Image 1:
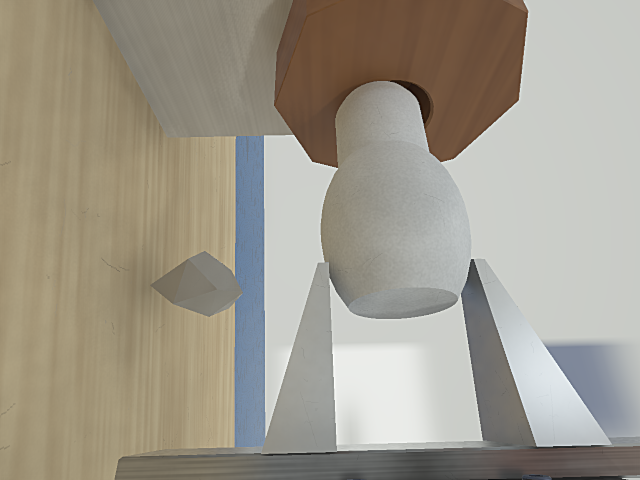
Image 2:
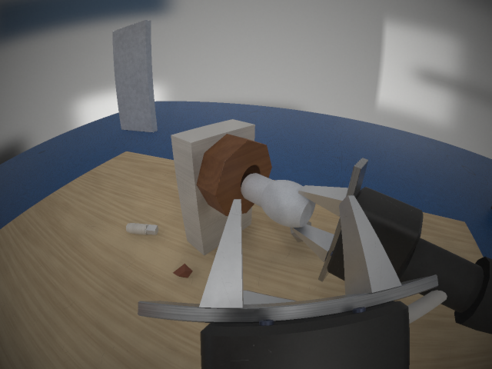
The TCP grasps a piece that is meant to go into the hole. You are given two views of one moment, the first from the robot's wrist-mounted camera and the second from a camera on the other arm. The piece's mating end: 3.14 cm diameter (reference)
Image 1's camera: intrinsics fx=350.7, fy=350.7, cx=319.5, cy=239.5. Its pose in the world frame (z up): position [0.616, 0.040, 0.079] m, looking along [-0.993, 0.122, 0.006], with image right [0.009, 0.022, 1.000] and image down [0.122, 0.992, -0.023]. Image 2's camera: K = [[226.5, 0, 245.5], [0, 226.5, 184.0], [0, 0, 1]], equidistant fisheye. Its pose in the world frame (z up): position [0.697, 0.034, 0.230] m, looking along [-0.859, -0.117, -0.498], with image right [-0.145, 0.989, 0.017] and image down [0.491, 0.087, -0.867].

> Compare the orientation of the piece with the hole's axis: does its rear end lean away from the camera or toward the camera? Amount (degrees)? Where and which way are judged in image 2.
0.0°
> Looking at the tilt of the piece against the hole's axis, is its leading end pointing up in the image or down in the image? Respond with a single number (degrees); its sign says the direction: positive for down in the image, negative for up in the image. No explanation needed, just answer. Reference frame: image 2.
0.0
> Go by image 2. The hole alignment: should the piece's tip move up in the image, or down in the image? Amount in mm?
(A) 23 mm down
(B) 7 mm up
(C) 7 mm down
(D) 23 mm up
B
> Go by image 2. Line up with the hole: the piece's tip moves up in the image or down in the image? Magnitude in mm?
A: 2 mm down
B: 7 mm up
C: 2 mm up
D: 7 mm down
B
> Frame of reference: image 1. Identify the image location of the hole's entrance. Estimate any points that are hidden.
(387, 118)
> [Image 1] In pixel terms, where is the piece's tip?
(375, 111)
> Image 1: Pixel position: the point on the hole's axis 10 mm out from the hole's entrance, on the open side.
(390, 137)
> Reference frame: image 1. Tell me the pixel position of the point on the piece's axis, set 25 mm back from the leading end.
(382, 163)
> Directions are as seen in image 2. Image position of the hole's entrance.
(251, 179)
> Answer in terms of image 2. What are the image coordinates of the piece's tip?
(249, 185)
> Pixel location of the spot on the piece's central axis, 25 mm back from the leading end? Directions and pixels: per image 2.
(266, 193)
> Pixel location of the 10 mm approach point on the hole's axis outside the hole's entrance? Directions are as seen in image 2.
(258, 182)
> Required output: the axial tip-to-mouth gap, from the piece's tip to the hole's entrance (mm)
1
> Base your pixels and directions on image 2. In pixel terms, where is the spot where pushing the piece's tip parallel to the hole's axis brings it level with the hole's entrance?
(248, 184)
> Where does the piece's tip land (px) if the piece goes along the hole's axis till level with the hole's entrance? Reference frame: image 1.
(375, 109)
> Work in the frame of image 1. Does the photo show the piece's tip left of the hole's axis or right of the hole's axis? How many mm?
4 mm left
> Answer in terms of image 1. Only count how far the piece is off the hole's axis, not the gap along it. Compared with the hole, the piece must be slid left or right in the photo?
Right
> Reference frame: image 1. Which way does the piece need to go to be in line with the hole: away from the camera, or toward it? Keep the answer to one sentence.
It needs to go away from the camera.
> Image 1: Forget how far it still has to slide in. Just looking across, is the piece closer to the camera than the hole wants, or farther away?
closer
